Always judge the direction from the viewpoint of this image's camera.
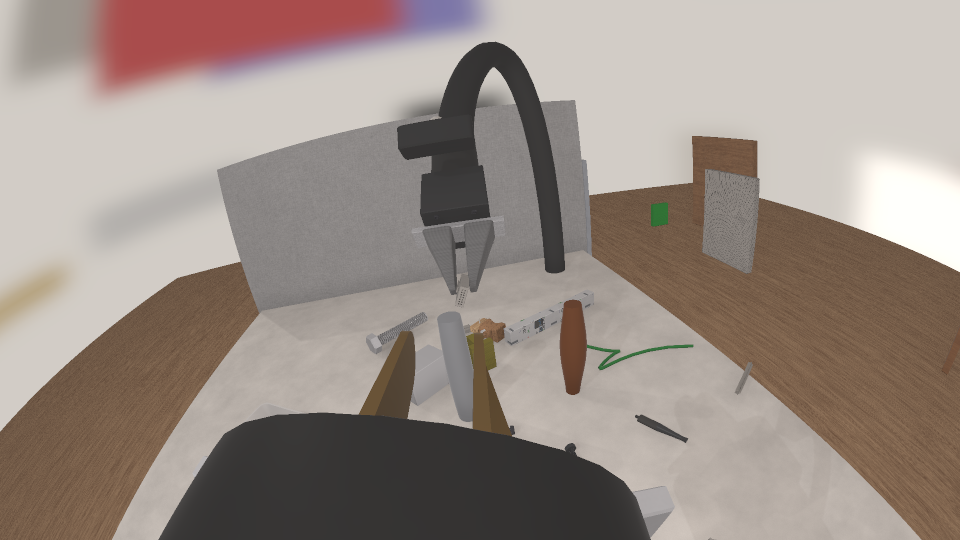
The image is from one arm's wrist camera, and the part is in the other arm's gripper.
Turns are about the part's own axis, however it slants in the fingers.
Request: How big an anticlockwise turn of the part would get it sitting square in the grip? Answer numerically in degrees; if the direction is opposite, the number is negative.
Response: 23
